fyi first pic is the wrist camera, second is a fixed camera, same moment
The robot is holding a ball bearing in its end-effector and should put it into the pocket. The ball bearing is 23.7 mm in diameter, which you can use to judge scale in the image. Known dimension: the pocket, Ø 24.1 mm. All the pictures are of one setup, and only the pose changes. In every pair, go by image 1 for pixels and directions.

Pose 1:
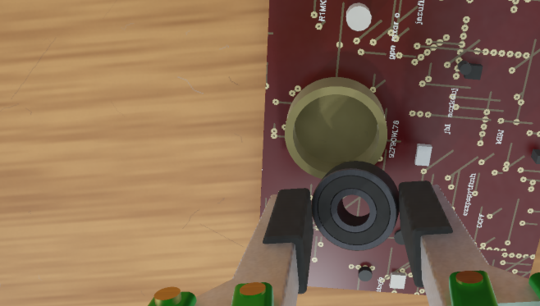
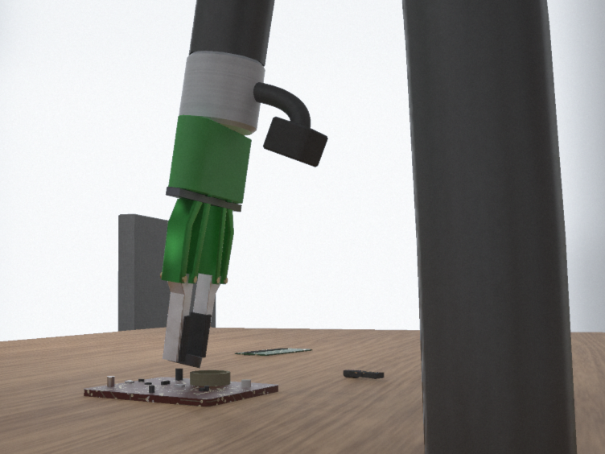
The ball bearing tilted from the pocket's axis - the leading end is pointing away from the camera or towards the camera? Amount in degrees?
10° away
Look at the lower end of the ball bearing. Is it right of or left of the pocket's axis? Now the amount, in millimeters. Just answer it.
5 mm right

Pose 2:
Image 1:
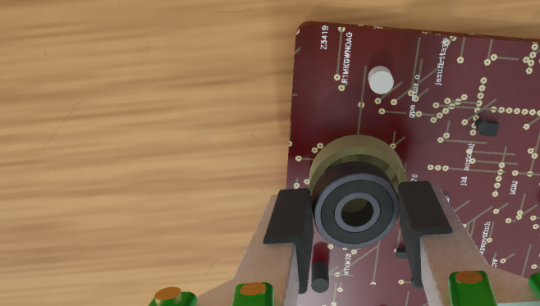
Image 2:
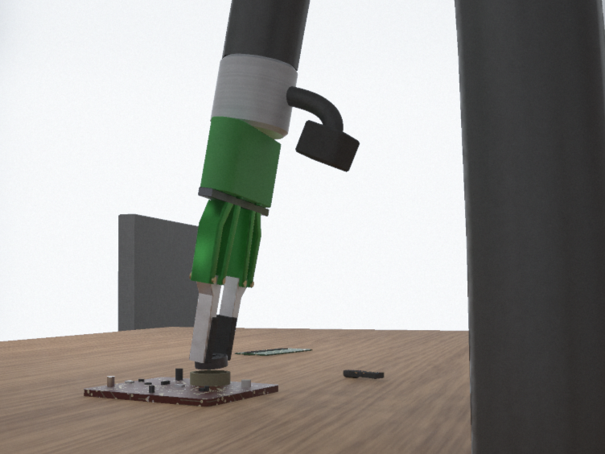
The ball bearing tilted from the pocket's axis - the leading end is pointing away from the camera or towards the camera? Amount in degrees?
1° towards
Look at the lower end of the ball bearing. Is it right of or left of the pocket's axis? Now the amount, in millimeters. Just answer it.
2 mm left

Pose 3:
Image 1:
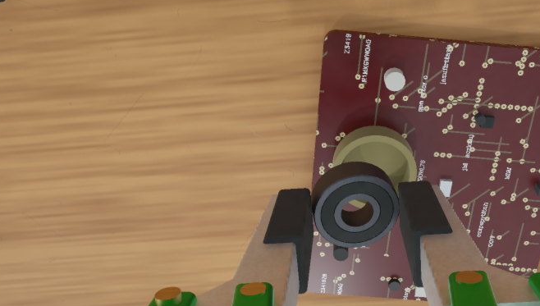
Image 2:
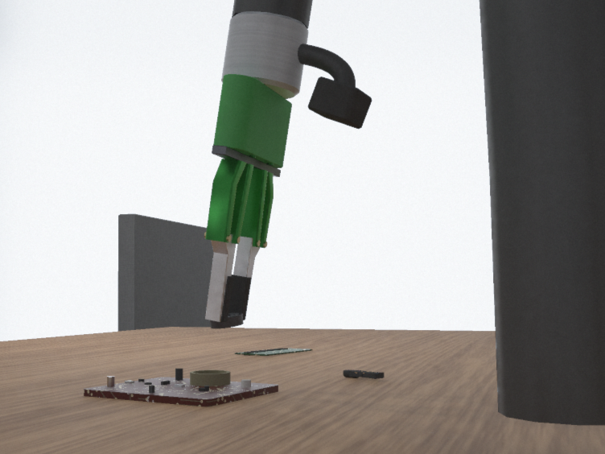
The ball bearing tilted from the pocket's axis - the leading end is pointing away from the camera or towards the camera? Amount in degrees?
5° towards
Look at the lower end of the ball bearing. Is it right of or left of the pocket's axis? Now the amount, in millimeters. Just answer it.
8 mm left

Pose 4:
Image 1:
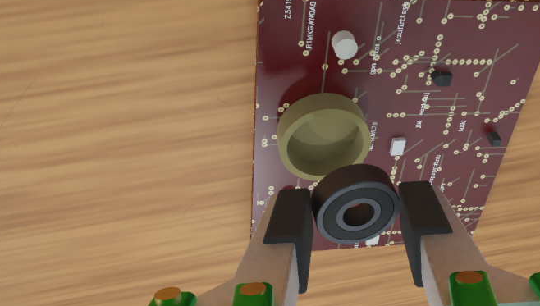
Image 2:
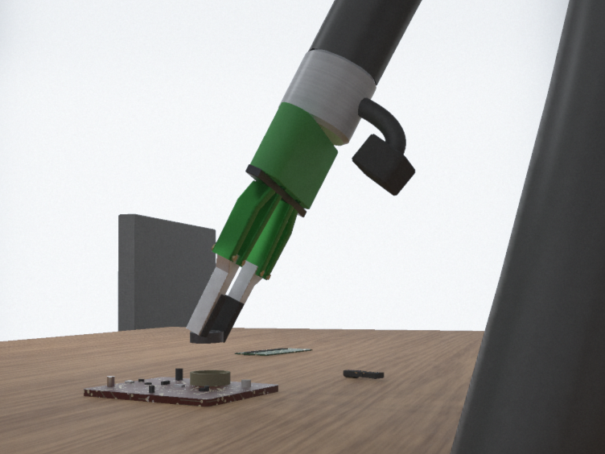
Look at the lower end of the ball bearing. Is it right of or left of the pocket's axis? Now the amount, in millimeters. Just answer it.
3 mm right

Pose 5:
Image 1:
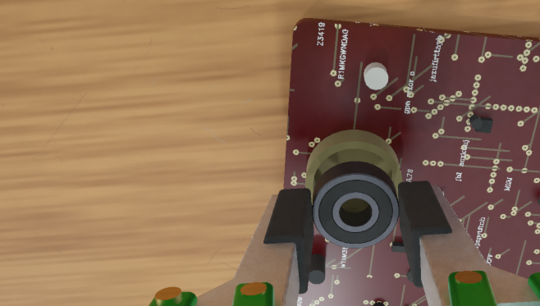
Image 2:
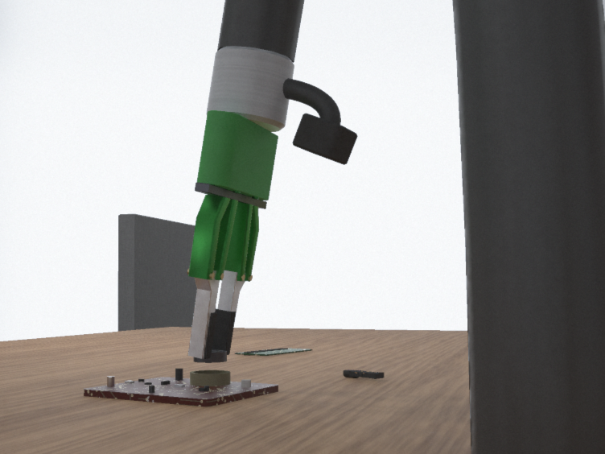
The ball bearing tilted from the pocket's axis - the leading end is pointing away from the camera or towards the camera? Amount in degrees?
0°
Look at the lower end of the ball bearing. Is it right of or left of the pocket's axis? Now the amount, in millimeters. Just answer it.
0 mm
